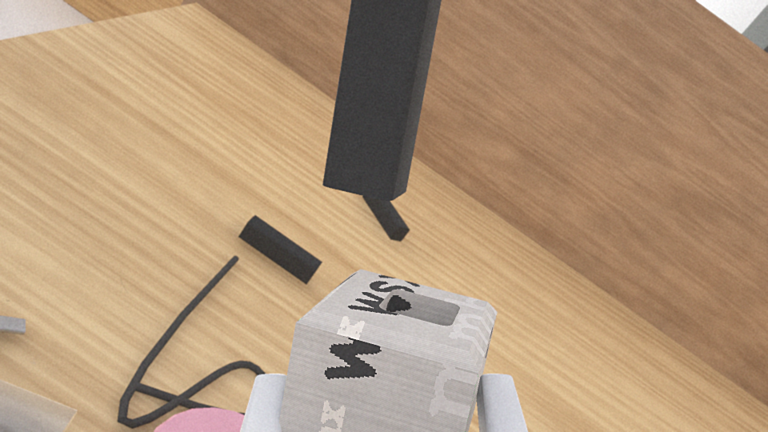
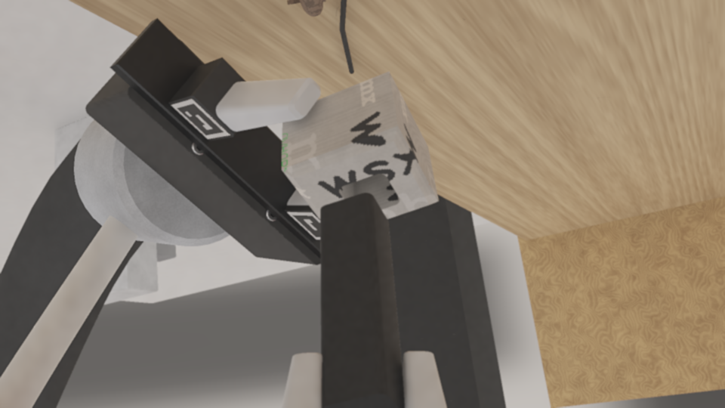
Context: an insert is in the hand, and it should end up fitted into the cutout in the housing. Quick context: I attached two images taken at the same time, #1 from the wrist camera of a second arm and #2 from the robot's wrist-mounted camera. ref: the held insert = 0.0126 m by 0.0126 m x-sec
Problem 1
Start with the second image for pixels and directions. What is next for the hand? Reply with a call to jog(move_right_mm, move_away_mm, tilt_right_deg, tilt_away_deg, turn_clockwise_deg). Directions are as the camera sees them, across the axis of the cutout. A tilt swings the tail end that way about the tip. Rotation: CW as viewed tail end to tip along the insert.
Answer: jog(4.1, 13.2, 1, 0, -1)
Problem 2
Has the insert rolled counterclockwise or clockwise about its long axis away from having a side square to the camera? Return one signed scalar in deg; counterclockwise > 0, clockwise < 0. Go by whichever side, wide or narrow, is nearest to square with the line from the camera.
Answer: +21
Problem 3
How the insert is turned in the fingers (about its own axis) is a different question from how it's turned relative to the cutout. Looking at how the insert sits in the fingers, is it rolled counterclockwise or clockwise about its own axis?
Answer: counterclockwise
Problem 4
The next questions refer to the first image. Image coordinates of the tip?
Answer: x=365, y=188
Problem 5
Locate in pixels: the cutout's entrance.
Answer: x=420, y=306
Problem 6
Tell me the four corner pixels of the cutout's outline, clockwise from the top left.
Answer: x=394, y=287, x=461, y=305, x=450, y=327, x=376, y=308
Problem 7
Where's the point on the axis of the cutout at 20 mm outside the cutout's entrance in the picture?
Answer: x=443, y=196
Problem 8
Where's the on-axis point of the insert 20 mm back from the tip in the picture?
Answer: x=385, y=72
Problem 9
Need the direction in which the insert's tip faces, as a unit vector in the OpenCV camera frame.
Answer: [-0.17, 0.96, 0.24]
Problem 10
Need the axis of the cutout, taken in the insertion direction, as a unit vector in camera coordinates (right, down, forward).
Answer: [-0.18, 0.96, 0.22]
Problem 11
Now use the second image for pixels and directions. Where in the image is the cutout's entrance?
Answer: x=369, y=195
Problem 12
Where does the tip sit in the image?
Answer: x=354, y=216
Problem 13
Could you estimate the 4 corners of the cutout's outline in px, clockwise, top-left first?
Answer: x=336, y=188, x=383, y=171, x=402, y=202, x=357, y=218
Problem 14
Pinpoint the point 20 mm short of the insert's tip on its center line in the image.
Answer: x=358, y=290
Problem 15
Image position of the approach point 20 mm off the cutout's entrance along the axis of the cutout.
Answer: x=376, y=257
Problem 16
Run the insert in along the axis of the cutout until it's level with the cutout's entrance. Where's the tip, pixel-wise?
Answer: x=350, y=159
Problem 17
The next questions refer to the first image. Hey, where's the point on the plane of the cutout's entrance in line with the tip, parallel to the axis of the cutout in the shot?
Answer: x=347, y=285
